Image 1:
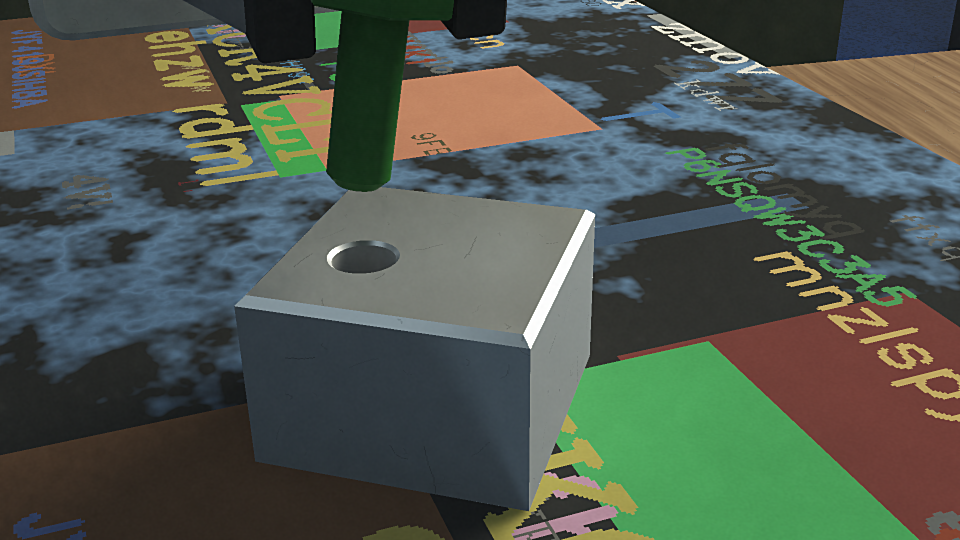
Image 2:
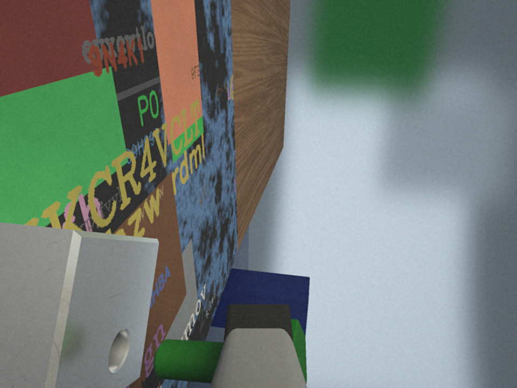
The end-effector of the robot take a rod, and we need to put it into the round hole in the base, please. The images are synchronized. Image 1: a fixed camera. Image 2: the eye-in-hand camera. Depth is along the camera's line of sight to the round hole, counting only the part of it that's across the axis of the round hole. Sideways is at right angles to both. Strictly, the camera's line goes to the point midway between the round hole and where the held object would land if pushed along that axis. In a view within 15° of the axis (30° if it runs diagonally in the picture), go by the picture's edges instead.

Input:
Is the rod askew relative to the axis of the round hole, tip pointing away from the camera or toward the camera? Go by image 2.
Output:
away
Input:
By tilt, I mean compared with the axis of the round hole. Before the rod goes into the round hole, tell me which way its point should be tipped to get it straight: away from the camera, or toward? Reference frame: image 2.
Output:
Toward
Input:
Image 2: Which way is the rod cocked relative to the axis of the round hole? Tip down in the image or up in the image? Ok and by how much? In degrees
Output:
down, 4°
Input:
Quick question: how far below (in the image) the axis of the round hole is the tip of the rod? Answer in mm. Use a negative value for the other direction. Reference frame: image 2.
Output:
1
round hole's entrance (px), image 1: (363, 256)
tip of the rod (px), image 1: (357, 184)
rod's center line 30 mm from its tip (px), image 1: (375, 21)
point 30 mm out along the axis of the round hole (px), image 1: (352, 105)
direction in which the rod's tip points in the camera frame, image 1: [-0.14, 0.92, 0.36]
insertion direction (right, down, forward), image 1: [0.01, 0.88, 0.47]
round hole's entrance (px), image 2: (119, 350)
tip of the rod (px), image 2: (159, 358)
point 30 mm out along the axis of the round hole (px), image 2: (206, 363)
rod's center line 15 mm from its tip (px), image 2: (201, 361)
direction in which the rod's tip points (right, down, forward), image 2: [-0.96, 0.06, 0.27]
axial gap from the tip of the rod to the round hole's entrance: 14 mm
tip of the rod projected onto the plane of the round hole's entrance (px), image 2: (118, 351)
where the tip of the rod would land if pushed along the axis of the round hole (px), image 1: (362, 254)
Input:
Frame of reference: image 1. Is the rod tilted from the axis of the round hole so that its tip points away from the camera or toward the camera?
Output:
toward
